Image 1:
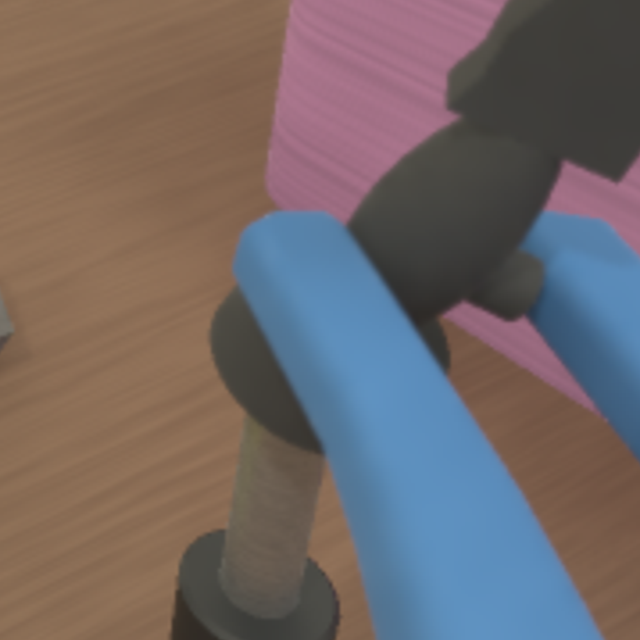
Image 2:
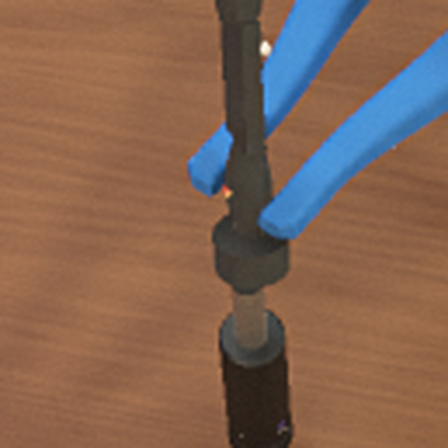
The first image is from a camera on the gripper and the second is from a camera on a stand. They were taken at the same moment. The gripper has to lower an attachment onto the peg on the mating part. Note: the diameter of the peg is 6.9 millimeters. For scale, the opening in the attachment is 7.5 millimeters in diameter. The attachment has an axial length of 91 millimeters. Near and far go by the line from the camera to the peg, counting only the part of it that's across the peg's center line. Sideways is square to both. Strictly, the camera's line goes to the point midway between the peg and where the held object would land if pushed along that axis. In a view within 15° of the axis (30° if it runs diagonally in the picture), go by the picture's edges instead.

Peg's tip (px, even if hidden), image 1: (291, 400)
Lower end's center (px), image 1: (299, 369)
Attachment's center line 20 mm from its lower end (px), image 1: (430, 231)
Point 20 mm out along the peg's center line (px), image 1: (324, 214)
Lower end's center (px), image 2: (252, 265)
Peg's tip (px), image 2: (247, 280)
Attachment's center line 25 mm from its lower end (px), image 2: (247, 167)
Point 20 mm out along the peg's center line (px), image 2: (242, 232)
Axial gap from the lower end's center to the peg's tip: 5 mm
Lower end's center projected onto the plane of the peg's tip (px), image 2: (253, 276)
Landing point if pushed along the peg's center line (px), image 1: (291, 413)

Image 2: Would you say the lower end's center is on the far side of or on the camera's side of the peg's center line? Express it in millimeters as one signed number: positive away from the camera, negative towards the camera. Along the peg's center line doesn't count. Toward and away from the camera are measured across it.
1

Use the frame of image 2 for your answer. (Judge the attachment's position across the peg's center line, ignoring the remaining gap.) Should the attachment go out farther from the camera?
No

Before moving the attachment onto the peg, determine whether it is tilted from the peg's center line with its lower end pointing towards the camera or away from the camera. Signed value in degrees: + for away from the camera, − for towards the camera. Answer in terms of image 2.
-21

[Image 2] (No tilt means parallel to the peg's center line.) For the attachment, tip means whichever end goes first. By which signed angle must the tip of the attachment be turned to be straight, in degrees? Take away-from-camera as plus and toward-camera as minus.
+21°

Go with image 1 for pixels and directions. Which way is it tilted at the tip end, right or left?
left

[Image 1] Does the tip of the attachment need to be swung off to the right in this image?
Yes.
